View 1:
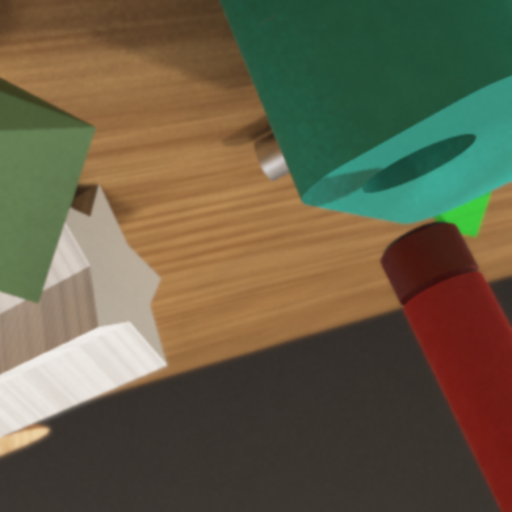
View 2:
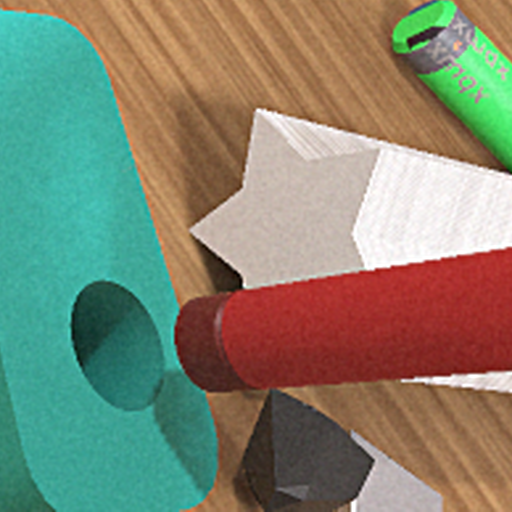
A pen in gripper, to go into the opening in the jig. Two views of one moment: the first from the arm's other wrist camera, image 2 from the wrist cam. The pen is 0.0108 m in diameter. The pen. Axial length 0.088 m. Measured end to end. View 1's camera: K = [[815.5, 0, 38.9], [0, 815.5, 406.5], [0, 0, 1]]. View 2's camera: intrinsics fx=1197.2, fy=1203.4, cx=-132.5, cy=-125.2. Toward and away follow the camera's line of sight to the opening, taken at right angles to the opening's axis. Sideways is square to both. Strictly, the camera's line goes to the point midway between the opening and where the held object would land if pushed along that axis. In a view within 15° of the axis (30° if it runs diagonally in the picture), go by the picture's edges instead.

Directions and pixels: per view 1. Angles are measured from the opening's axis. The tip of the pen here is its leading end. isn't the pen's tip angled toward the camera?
no
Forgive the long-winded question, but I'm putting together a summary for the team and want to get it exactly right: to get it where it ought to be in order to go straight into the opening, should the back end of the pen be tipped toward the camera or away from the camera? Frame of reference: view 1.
Away
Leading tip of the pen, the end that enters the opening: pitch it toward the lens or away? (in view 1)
Toward the lens
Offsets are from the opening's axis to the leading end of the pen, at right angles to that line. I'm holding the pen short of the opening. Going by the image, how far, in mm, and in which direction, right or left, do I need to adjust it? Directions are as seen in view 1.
4.0 mm, right
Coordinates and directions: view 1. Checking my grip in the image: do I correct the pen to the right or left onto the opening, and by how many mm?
Right, 4.0 mm
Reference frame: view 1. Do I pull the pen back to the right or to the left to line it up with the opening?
right
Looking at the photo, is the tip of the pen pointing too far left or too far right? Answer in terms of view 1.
It's pointing too far left.
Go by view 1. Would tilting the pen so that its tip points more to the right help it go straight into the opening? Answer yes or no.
yes
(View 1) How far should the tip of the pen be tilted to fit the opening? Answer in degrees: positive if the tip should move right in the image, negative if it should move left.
+3°
